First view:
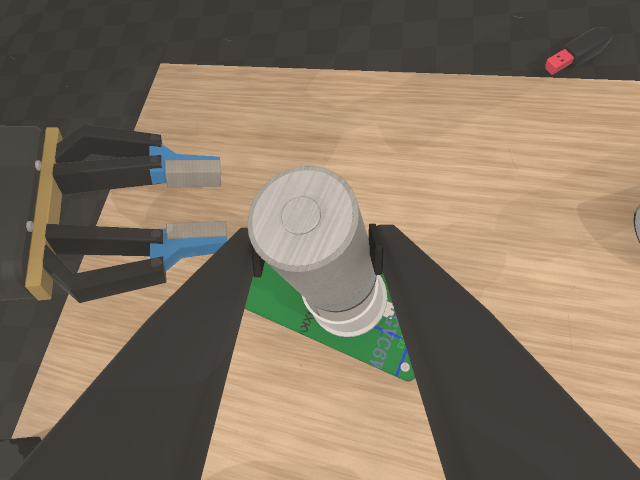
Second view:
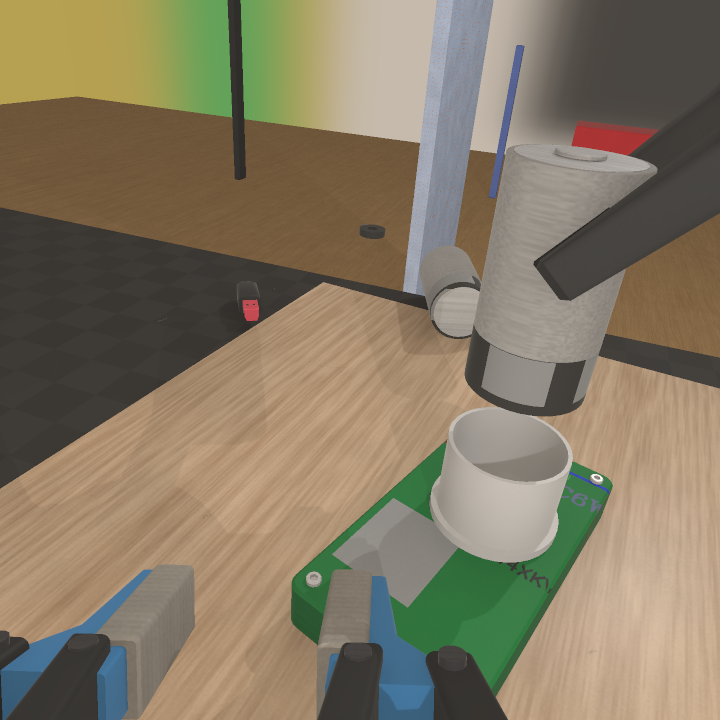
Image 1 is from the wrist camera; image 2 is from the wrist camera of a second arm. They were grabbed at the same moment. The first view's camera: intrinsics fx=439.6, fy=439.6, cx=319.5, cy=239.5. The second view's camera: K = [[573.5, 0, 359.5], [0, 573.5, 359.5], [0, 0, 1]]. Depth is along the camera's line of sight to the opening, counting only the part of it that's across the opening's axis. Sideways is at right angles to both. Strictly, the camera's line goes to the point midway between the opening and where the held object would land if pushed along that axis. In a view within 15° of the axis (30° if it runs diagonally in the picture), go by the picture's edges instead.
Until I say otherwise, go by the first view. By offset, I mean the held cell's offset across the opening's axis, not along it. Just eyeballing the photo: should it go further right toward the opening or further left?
It should go further left.

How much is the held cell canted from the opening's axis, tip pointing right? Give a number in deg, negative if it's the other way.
-1
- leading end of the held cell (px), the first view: [337, 273]
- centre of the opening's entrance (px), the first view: [338, 284]
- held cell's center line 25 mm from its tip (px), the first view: [325, 254]
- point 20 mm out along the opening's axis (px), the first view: [330, 273]
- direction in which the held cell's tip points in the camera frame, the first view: [0.20, 0.34, 0.92]
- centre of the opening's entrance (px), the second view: [509, 442]
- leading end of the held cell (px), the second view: [523, 383]
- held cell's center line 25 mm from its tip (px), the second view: [543, 301]
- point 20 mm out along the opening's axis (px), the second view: [524, 385]
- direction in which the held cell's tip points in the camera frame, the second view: [-0.07, 0.86, 0.50]
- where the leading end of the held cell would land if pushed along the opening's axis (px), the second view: [509, 437]
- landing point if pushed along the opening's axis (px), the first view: [344, 284]

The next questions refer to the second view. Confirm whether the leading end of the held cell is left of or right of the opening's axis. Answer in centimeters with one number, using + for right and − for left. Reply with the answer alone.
0.0
